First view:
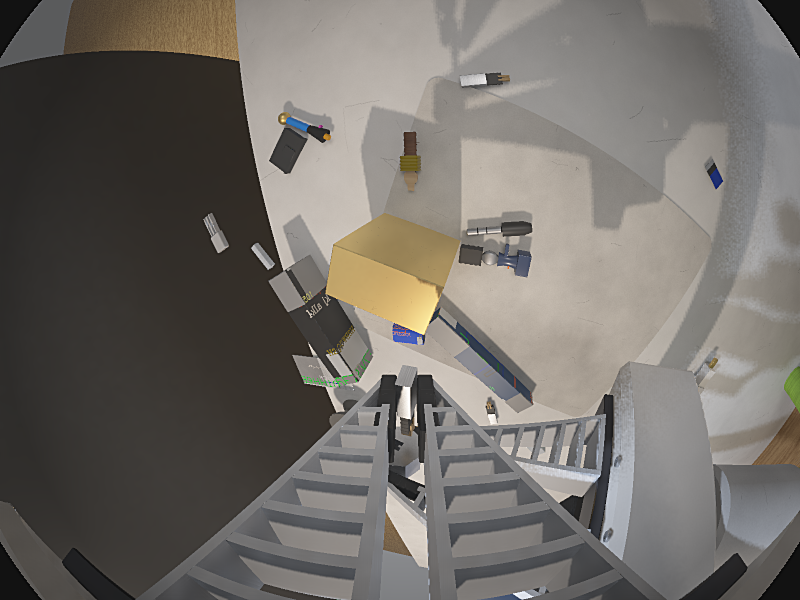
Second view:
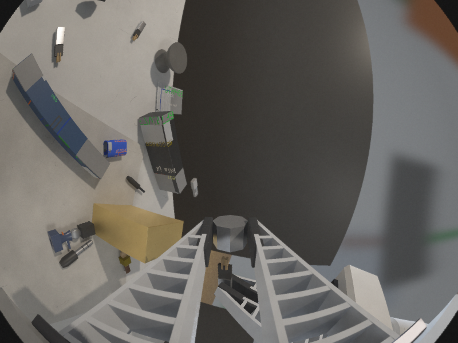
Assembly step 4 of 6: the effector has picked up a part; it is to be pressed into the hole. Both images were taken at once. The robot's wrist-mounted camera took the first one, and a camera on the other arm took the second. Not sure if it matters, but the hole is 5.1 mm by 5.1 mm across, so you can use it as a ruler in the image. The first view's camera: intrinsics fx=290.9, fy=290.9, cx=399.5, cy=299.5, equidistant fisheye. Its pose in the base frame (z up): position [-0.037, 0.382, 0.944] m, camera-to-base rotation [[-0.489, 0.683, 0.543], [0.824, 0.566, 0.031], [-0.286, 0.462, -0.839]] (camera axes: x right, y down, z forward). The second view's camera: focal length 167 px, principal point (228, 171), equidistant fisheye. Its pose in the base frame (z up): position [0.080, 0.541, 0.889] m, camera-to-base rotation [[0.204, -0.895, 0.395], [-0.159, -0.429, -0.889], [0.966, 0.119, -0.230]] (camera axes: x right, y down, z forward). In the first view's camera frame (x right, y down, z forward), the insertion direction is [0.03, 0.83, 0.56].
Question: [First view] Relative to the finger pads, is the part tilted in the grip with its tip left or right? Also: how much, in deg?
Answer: 1.1° right
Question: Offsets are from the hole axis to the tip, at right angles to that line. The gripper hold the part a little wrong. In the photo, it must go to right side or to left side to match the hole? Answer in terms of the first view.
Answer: Left side
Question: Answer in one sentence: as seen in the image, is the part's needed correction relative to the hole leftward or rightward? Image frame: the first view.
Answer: Its needed correction is leftward.
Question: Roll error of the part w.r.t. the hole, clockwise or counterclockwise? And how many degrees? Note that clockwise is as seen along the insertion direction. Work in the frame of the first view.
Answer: Unclear from this view: probably between 0.0° and 29.0° counterclockwise. I'd look again from closer, or from another side.
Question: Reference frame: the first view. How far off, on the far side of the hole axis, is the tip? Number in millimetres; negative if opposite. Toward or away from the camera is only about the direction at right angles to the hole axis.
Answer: 1.0
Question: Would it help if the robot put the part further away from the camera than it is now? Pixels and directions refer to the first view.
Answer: No
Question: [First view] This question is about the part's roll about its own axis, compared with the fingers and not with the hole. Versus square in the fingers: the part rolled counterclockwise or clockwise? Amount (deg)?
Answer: Unclear from this view: probably between 34.0° clockwise and 5.0° clockwise. I'd look again from closer, or from another side.
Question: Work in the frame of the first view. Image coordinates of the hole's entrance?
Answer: (396, 444)
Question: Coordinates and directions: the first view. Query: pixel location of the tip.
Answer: (408, 431)
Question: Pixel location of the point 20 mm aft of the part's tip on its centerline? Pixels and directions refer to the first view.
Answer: (407, 406)
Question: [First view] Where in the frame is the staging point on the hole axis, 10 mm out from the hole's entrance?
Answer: (395, 434)
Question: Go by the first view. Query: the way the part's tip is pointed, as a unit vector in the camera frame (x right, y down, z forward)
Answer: [0.03, 0.83, 0.56]
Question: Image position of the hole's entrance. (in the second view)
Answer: (230, 242)
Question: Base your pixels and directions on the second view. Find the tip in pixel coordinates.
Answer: (224, 258)
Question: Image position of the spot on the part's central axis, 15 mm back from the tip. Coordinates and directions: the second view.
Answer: (225, 273)
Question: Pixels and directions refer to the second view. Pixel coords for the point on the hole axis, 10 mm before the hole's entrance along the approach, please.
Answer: (230, 254)
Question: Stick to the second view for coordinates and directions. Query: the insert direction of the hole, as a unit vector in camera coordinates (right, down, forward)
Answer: [0.01, -1.00, -0.10]
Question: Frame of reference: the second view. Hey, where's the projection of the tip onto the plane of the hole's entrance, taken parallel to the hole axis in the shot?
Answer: (224, 245)
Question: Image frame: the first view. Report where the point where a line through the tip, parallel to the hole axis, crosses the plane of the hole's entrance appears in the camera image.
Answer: (408, 442)
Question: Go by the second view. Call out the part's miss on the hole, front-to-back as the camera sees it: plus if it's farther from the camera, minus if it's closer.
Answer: -4.1 mm
